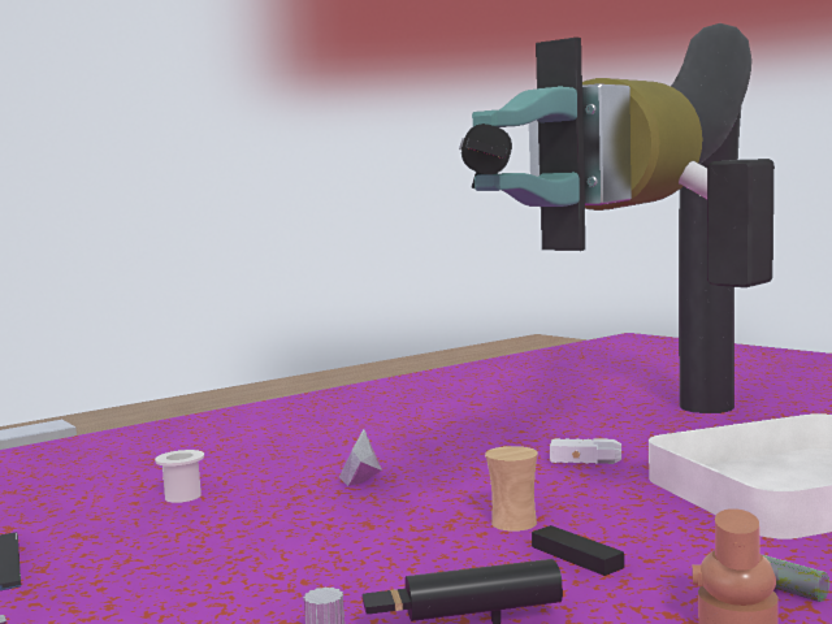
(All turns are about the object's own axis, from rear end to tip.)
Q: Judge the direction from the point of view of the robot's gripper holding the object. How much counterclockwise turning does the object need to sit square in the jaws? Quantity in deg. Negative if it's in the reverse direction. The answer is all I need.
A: -19
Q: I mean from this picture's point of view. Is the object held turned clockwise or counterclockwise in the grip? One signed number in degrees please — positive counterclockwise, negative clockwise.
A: -19
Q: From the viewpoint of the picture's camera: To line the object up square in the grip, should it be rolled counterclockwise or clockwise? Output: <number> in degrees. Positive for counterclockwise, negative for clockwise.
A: 19
